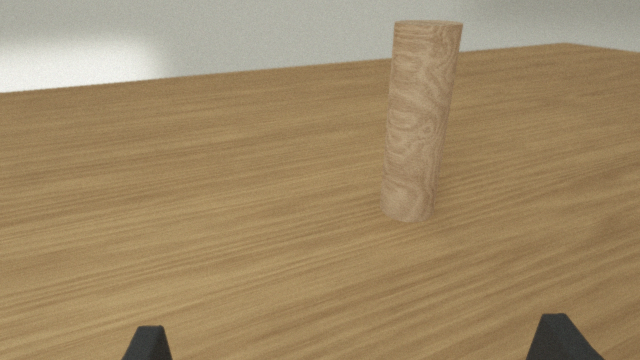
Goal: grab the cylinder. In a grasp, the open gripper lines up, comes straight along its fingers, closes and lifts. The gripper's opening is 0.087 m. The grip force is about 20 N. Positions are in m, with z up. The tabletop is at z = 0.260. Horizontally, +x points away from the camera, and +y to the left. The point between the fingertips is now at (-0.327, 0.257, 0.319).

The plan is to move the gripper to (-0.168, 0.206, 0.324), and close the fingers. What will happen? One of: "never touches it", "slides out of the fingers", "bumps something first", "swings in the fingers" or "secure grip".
secure grip

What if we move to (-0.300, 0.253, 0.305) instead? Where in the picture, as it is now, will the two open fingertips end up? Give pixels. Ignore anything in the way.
(220, 308) and (489, 300)

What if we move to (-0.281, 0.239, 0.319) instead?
(271, 236) and (517, 230)

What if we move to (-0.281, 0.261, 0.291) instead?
(215, 297) and (441, 291)

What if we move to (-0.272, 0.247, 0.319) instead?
(251, 222) and (484, 217)
